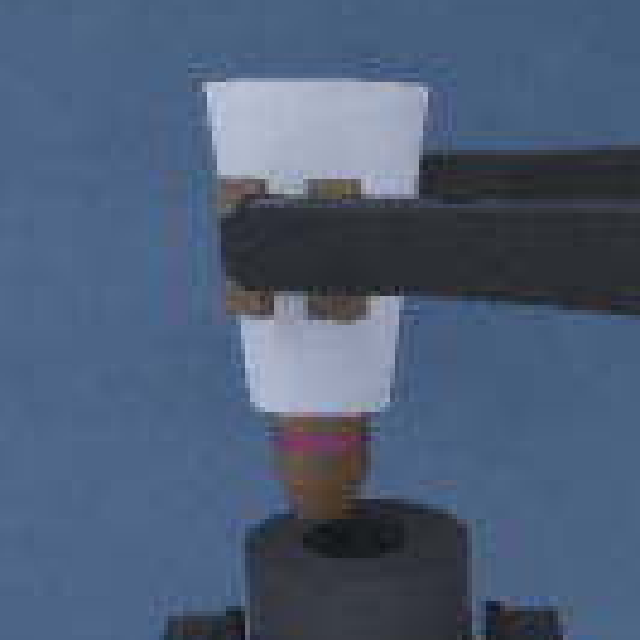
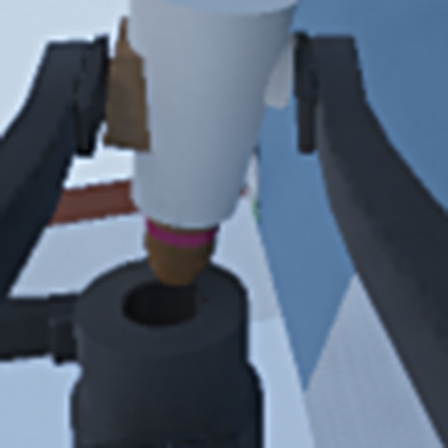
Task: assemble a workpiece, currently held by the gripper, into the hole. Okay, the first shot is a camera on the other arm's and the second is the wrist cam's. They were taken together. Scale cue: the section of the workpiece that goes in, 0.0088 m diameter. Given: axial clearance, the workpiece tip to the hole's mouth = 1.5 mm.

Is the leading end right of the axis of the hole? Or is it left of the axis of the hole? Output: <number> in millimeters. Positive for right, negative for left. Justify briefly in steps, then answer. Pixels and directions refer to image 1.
Leading end at x=321, y=514, hole at x=357, y=537
Gap along the axis ≈ 1.5 mm
Pushed straight in, it lands at x=322, y=529
Its miss has a component of 34.0 px left
Scale that way ≈ 10.99 px/mm
Offset = 34.0 / 10.99 = 3.1 mm
Answer: -3.1
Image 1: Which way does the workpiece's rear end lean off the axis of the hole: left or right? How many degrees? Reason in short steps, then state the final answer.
Leading end at x=321, y=514
30 mm back along its center line: x=318, y=175
If it were straight, that would be at x=303, y=179
The difference has a component of 14.4 px right
At about 11.69 px/mm, that's 14.4 / 11.69 = 1.2 mm
Its rear end leans asin(1.2 / 30) = 2° that way, so its leading end points left
Answer: Right, 2°
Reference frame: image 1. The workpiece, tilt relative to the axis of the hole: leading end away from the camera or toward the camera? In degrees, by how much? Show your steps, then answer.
If it were straight, the workpiece would be seen about 69° from end-on
It's seen about 78° from end-on
Its rear end leans 78 - 69 = 9° away from the camera, so its leading end points toward the camera
Answer: Toward, 9°
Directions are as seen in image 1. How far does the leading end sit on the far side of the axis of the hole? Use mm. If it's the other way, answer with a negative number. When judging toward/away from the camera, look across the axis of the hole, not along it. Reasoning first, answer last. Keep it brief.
Image 1: leading end at x=321, y=514, hole at x=357, y=537
Image 2: leading end at x=175, y=273, hole at x=162, y=302
Let g be the gap along the axis, d the offset away from image 1's camera, and s the offset to the right in image 1
s ≈ -3.1 mm
In image 1 it looks 2.3 mm out along the axis: 0.93 g + 0.37 d = 2.3
In image 2 it looks 1.7 mm across the axis (right is positive): 0.98 d + 0.2 s = 1.7
Solving: g = 1.5 mm, d = 2.4 mm
Answer: 2.4
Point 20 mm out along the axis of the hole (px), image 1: x=347, y=319
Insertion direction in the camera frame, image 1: [0.02, 0.93, 0.36]
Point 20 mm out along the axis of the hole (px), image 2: x=155, y=148
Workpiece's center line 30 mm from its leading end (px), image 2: x=206, y=42
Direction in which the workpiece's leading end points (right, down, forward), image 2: [-0.14, 0.94, 0.32]
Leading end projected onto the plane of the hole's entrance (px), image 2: x=176, y=284
